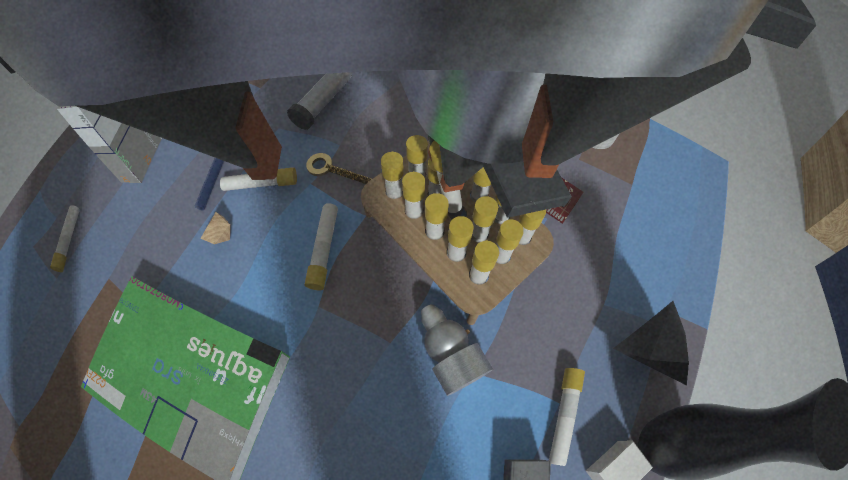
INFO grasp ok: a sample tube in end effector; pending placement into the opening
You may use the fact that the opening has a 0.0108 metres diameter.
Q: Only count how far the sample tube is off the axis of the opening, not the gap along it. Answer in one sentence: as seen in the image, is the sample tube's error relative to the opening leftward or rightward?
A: Its error is leftward.
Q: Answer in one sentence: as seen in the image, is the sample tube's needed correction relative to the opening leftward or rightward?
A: Its needed correction is rightward.
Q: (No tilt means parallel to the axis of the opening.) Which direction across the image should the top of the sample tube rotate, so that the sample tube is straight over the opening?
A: Right
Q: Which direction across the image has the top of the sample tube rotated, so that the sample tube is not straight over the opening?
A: Left
